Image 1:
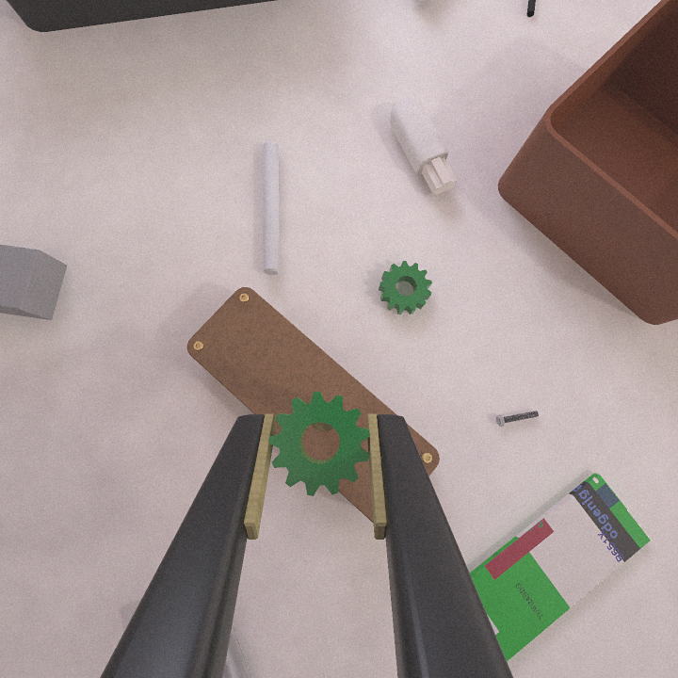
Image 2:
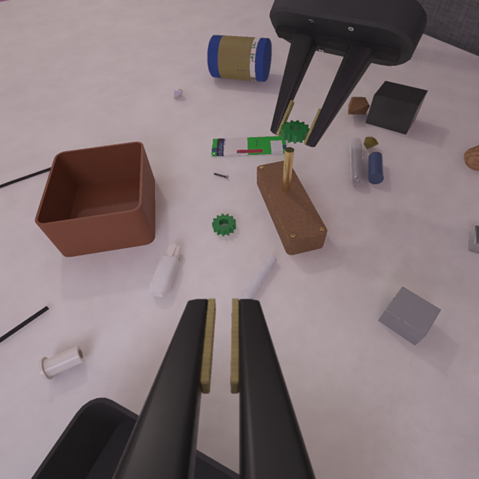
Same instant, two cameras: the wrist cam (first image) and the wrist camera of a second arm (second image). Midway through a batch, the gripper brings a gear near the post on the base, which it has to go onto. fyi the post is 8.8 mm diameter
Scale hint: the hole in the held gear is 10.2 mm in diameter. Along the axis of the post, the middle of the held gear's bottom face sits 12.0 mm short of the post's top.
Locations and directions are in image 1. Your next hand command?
Move the gear 6.3 mm up in the image. Then guide it straight on.
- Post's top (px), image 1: [323, 417]
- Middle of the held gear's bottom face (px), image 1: [321, 440]
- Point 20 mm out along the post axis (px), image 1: [321, 417]
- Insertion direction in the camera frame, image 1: [0.00, 0.19, 0.98]
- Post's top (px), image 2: [289, 149]
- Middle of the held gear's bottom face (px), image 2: [294, 135]
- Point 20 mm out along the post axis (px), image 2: [291, 131]
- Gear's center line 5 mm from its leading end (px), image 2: [294, 130]
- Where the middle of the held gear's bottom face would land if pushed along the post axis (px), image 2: [293, 146]
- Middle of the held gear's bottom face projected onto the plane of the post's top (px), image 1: [322, 438]

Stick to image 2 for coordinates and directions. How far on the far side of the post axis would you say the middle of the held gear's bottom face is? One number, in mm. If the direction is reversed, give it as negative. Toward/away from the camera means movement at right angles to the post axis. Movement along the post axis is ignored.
5.5

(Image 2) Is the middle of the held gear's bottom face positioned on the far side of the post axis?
Yes
